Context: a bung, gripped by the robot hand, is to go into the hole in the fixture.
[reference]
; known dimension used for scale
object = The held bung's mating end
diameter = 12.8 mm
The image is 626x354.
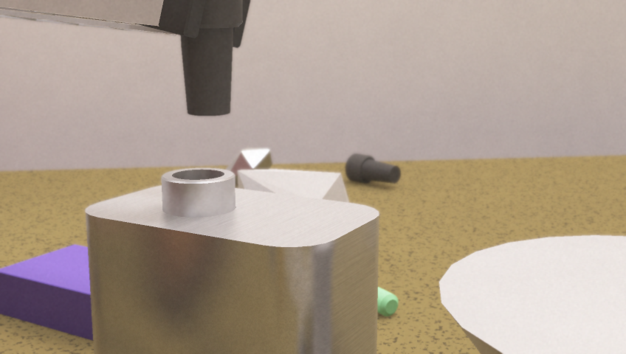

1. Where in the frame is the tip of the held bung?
(208, 112)

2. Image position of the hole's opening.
(198, 174)

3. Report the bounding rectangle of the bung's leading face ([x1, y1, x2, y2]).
[187, 109, 230, 116]

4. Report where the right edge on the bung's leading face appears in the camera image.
(230, 112)

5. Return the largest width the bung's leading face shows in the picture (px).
43 px

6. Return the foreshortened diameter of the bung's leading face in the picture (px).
7 px

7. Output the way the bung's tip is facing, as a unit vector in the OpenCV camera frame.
[0.00, 0.97, 0.24]

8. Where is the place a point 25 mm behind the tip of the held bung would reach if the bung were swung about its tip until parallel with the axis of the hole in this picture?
(206, 11)

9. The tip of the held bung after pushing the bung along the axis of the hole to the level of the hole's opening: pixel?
(210, 175)

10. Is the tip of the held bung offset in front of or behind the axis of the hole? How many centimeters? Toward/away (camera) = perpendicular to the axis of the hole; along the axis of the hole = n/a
in front, 0.16 cm

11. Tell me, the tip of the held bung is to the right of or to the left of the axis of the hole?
right

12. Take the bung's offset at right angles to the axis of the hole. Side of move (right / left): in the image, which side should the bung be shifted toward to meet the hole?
Left

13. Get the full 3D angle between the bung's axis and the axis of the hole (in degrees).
2 degrees
